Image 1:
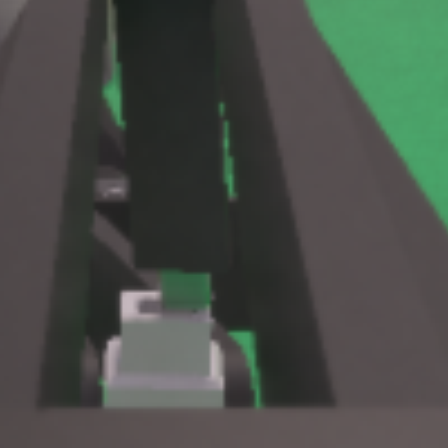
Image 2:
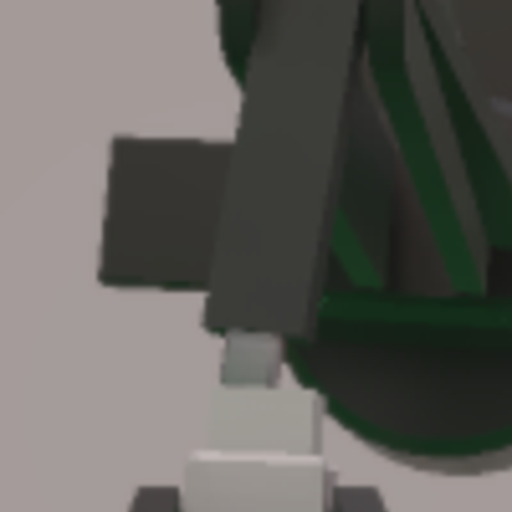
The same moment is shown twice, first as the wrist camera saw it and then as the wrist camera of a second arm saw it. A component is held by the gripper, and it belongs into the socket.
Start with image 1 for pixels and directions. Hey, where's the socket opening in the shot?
(166,305)
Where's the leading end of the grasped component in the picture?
(186,305)
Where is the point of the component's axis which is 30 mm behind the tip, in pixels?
(167,45)
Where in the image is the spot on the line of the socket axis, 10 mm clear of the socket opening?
(169,218)
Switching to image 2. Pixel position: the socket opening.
(268,392)
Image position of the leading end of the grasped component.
(247,388)
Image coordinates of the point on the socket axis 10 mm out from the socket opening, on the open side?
(274,286)
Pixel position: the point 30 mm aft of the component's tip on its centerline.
(300,85)
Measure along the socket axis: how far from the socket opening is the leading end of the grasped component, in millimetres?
0.4 mm
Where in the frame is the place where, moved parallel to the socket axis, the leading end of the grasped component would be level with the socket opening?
(247,392)
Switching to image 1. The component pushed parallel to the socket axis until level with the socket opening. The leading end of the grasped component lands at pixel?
(185,309)
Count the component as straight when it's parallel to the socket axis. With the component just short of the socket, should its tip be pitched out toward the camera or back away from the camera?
Out toward the camera
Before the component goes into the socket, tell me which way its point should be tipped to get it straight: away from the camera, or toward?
Toward
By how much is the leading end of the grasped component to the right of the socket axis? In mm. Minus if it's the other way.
+2.1
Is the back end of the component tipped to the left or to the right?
left
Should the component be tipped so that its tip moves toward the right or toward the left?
Its tip should move toward the left.
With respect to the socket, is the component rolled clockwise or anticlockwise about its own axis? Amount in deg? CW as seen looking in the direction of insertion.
Unclear from this view: probably between 14° clockwise and 27° anticlockwise. I'd look again from closer, or from another side.
